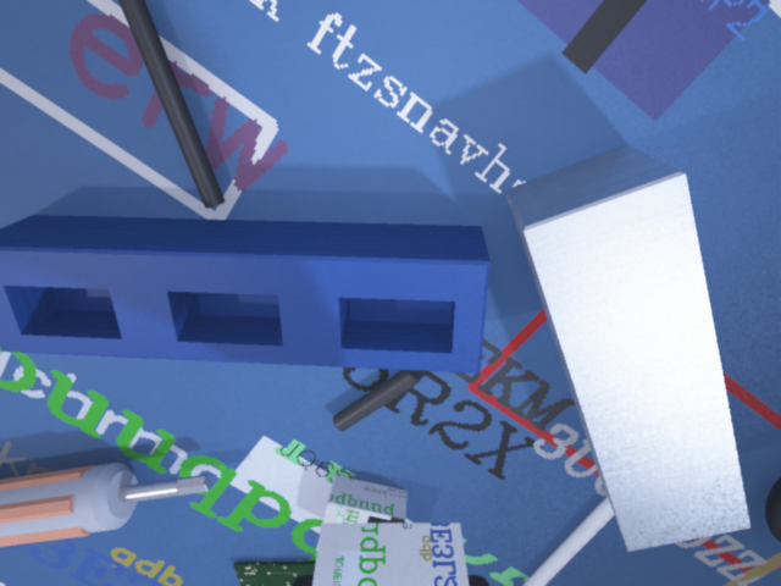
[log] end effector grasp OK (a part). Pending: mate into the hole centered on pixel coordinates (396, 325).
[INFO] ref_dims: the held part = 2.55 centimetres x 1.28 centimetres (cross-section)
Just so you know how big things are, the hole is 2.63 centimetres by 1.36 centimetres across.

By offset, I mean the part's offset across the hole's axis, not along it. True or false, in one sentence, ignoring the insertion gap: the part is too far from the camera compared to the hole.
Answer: True, it is too far from the camera.
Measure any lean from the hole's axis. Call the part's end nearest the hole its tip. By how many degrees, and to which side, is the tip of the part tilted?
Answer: 5° to the left
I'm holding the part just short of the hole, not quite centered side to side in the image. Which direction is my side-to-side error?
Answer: Rightward.
